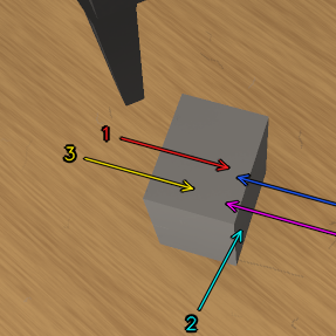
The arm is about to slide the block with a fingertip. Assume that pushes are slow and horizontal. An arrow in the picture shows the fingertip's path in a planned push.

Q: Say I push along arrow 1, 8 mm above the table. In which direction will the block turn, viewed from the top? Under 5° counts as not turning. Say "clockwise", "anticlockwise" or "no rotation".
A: clockwise
